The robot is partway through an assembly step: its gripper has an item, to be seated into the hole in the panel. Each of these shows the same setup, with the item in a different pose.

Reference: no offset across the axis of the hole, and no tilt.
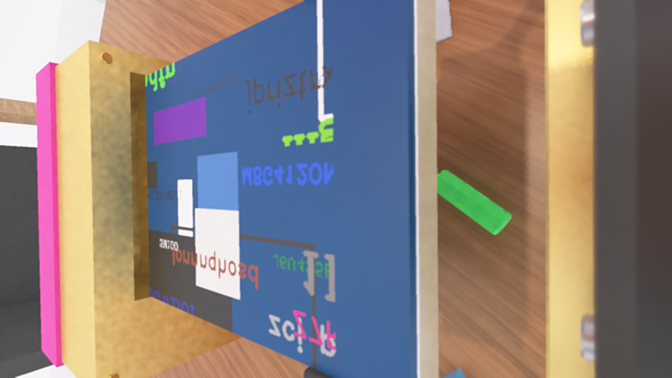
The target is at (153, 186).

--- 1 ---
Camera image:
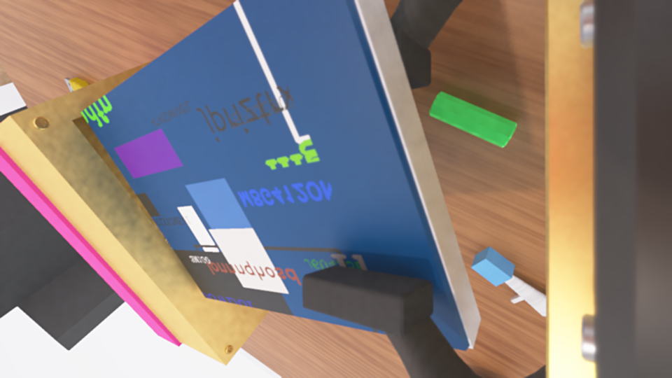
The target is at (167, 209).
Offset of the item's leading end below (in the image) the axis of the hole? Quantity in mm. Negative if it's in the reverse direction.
-0.5

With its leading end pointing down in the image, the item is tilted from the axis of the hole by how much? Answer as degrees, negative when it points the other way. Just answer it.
4

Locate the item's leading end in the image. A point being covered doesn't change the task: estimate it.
(160, 208)

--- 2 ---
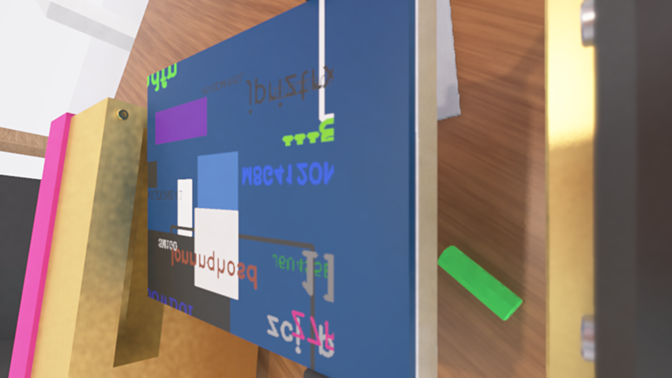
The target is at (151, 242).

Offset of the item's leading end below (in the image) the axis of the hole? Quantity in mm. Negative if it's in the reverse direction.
-23.0

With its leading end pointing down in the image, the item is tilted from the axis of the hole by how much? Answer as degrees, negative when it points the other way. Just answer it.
-2

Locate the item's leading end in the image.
(160, 186)

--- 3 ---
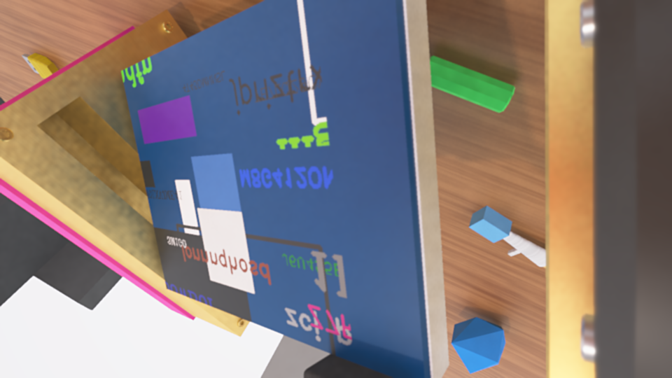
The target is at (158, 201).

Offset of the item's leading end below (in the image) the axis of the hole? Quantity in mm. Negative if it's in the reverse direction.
-7.8

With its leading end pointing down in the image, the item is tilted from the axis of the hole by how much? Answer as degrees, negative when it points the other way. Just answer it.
0

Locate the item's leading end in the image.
(157, 183)

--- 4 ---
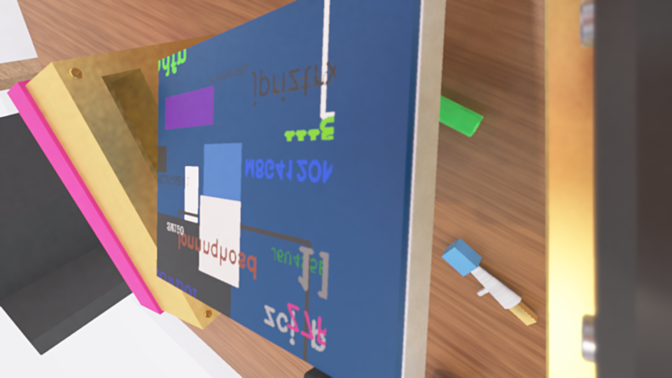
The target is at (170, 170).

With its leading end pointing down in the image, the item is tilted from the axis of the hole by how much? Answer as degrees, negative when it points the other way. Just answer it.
-4

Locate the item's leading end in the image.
(170, 170)

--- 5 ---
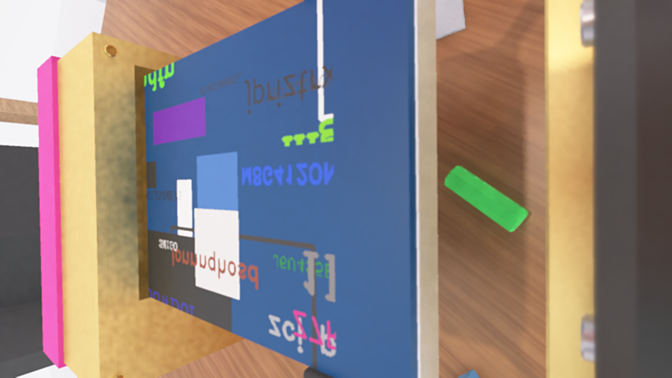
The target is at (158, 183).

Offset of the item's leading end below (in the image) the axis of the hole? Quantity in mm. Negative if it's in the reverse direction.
1.5

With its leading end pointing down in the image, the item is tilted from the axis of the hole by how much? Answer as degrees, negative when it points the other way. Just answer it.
0

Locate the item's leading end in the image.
(159, 186)

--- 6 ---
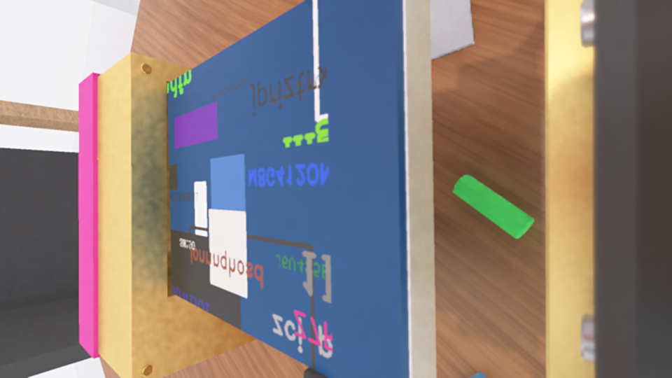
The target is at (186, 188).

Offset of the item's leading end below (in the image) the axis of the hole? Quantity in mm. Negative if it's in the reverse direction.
-0.2

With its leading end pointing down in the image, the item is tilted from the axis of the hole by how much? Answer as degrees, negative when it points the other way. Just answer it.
0

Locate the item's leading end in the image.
(182, 188)

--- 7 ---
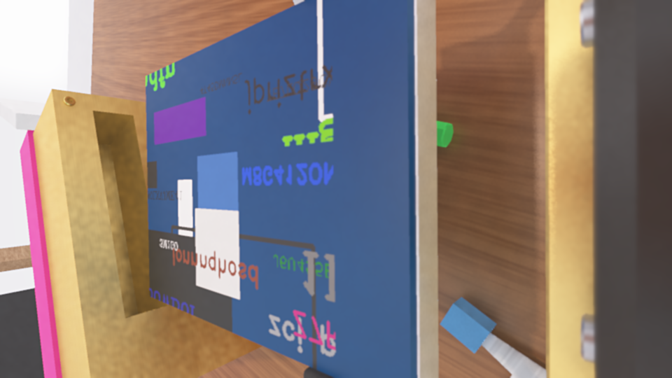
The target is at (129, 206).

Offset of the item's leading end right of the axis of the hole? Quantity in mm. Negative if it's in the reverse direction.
3.2

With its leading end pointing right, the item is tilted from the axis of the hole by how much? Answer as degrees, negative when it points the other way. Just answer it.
-9

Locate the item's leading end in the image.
(160, 186)
